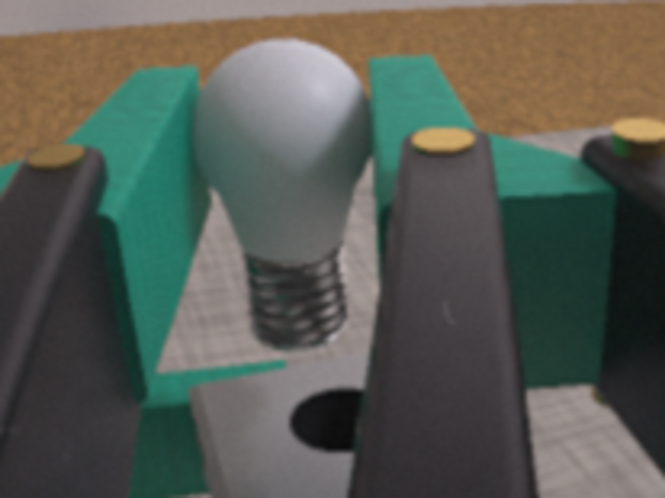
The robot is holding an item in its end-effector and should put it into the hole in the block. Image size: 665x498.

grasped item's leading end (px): [299, 327]
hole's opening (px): [342, 419]
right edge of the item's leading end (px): [347, 323]
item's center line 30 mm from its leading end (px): [279, 84]
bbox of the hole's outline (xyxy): [289, 387, 396, 453]
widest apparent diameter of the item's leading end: 96 px
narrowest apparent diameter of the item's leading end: 50 px
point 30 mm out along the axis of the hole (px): [327, 196]
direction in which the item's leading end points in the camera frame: [0.04, 0.95, 0.32]
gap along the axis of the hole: 11.4 mm
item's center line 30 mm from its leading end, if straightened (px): [279, 85]
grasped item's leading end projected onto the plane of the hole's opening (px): [306, 403]

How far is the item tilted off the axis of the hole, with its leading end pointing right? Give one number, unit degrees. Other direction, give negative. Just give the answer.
0

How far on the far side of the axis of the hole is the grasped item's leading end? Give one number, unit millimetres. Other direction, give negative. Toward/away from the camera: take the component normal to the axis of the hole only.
3.8

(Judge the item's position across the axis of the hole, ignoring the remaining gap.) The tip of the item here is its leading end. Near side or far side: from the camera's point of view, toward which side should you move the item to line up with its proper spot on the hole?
Near side

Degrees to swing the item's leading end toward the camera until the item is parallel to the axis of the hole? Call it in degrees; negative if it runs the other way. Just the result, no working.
-1
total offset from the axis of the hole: 5.8 mm
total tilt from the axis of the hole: 1°
